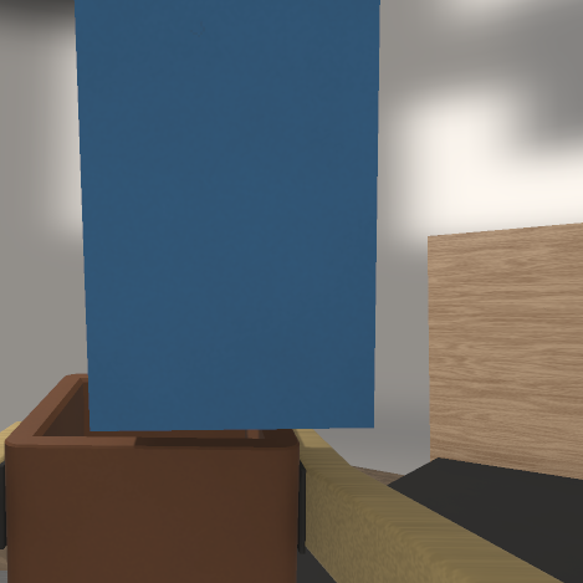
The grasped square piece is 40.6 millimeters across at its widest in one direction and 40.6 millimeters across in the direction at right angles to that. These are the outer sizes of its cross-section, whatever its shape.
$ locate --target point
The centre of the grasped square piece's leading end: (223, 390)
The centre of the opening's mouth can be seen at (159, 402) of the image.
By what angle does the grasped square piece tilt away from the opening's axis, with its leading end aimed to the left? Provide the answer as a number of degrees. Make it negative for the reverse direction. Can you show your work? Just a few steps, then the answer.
Leading end at (223, 390)
50 mm back along its center line: (220, 102)
If it were straight, that would be at (227, 103)
The difference has a component of 6.9 px to the left
At about 5.88 px/mm, that's 6.9 / 5.88 = 1.2 mm
Its tail end leans asin(1.2 / 50) = 1° that way, so its leading end points to the right
Answer: -1
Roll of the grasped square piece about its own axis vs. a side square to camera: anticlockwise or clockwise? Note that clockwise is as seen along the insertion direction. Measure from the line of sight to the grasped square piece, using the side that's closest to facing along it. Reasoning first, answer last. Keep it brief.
Across its leading end, its midline runs from (110, 392) to (338, 389)
Square to the camera, that would run from (111, 390) to (339, 390)
So it's rolled about 3° anticlockwise
Answer: Anticlockwise
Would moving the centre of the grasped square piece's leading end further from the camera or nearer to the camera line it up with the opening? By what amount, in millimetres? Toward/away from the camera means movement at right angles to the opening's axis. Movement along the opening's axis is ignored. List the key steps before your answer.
Leading end at (223, 390), opening at (159, 402)
Gap along the axis ≈ 8.3 mm
Pushed straight in, it lands at (223, 436)
Its miss has a component of 32.5 px nearer to the camera
Scale that way ≈ 1.59 px/mm
Offset = 32.5 / 1.59 = 20.4 mm
Answer: Further, 20.4 mm
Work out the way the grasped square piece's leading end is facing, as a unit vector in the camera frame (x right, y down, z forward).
[0.02, 0.99, 0.10]
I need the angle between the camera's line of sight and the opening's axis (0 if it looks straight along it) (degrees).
74°
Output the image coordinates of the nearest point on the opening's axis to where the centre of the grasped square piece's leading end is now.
(159, 364)
